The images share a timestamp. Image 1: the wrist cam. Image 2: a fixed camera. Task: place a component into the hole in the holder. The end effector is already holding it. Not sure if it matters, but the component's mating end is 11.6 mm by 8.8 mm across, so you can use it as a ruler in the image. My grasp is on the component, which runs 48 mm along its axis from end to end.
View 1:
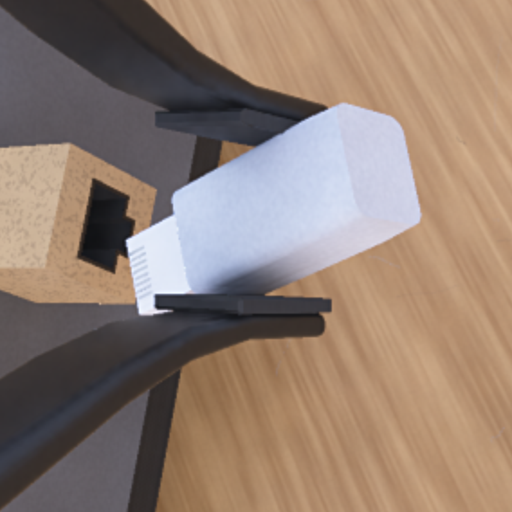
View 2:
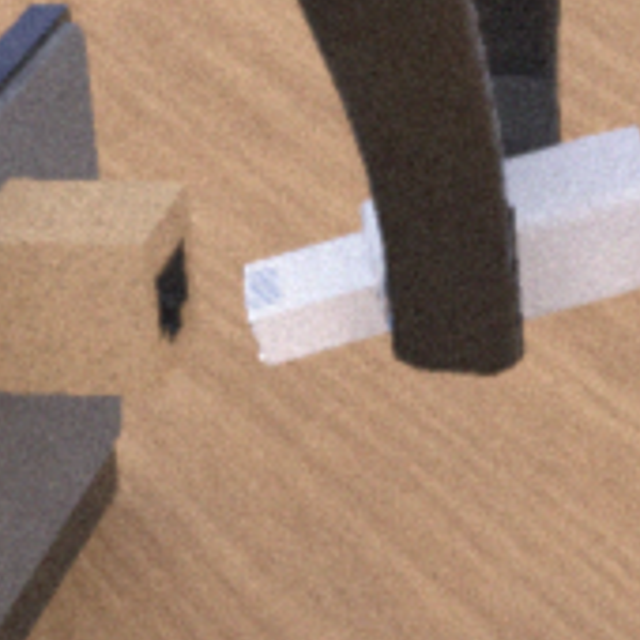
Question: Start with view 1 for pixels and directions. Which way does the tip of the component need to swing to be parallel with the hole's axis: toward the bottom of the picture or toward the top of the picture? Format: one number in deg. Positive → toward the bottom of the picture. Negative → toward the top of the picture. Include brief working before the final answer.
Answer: Tip at (150, 279)
30 mm back along its center line: (285, 211)
If it were straight, that would be at (313, 279)
The difference has a component of 67.5 px toward the top of the picture
At about 7.24 px/mm, that's 67.5 / 7.24 = 9.3 mm
Its back end leans asin(9.3 / 30) = 18° that way, so its tip points toward the bottom of the picture
=> -18
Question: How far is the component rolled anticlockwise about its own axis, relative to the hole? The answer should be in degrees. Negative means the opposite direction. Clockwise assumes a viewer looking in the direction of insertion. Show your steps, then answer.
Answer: Across its tip, its midline runs from (143, 243) to (156, 315)
Matched to the hole, that would run from (150, 244) to (150, 314)
So it's rolled about 12° anticlockwise
=> 12
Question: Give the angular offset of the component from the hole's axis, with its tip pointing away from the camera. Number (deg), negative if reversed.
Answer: 7
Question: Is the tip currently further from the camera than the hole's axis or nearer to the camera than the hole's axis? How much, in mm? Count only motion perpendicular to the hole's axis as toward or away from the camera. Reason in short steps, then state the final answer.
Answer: View 1: tip at (150, 279), hole at (103, 226)
View 2: tip at (253, 316), hole at (171, 288)
Let g be the gap along the axis, d the offset away from view 1's camera, and s the offset downward in view 1
s ≈ 8.2 mm
In view 1 it looks 6.0 mm out along the axis: 0.71 g + 0.7 d - 0.02 s = 6.0
In view 2 it looks 9.5 mm out along the axis: 0.96 g + 0.18 d - 0.2 s = 9.5
Solving: g = 12.3 mm, d = -3.7 mm
=> nearer, 3.7 mm
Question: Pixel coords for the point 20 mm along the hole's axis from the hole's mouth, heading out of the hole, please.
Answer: (203, 223)
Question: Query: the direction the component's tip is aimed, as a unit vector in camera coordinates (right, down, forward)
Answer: [-0.80, 0.25, 0.55]
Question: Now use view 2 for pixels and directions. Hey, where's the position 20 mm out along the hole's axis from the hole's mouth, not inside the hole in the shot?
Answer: (336, 292)
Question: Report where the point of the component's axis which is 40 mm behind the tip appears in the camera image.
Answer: (590, 218)
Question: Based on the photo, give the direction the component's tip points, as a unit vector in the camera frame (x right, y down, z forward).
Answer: [-0.95, 0.26, 0.15]
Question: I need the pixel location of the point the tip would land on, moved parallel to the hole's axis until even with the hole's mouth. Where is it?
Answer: (151, 313)
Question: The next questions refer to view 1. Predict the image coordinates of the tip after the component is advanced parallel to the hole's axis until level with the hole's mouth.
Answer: (90, 279)
